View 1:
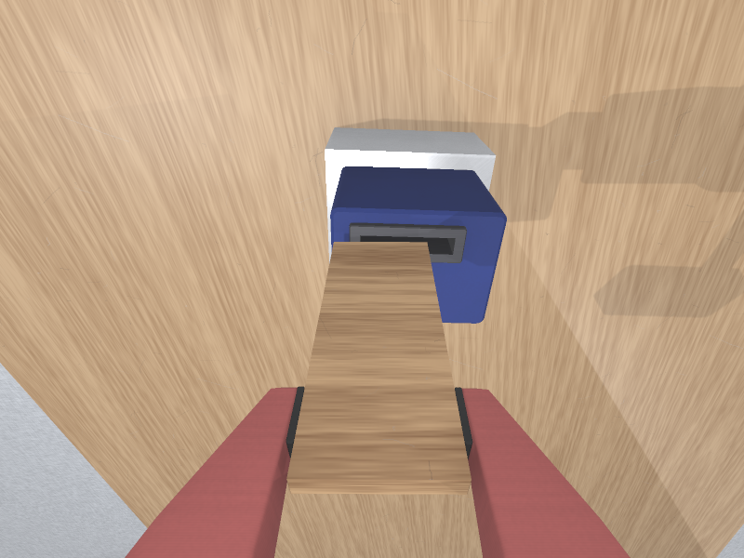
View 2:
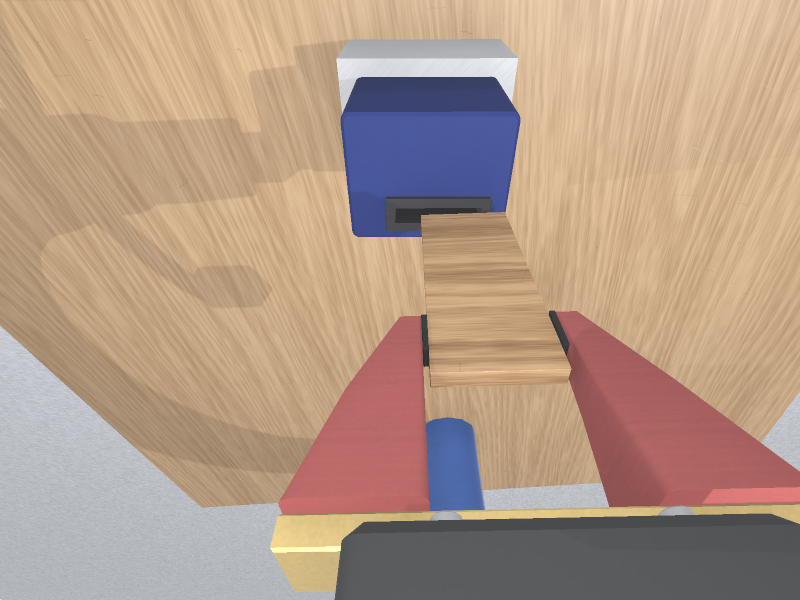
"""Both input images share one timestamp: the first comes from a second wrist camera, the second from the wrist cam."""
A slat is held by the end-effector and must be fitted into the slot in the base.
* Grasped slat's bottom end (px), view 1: [380, 247]
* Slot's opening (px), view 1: [407, 245]
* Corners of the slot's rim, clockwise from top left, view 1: [359, 235], [455, 238], [453, 254], [359, 252]
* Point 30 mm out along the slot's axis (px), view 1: [413, 288]
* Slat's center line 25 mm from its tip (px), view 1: [380, 287]
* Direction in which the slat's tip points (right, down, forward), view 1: [0.00, -0.59, 0.81]
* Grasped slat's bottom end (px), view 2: [462, 219]
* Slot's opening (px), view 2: [437, 215]
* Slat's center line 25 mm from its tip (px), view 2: [469, 249]
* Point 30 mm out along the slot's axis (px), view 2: [441, 255]
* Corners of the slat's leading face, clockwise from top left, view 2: [421, 214], [504, 211], [503, 223], [421, 226]
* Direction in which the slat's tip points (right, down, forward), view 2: [0.00, -0.61, 0.80]
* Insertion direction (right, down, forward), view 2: [0.01, -0.65, 0.76]
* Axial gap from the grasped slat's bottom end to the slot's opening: 3 mm
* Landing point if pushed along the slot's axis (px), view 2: [461, 215]
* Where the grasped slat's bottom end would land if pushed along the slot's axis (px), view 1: [380, 244]
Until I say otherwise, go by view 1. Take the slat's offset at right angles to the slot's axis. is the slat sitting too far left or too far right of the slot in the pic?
too far left
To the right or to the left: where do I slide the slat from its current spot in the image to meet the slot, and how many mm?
To the right, 10 mm
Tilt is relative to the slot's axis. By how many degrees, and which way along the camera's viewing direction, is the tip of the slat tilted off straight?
3° toward the camera
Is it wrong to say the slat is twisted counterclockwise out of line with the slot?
No
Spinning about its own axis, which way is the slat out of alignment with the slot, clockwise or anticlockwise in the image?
It's out anticlockwise.
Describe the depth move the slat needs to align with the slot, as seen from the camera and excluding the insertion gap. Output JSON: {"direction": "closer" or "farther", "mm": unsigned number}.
{"direction": "farther", "mm": 1}
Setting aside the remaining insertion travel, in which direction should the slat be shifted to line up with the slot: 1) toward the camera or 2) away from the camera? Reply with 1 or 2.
2
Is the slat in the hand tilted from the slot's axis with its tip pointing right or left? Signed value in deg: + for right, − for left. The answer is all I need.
1
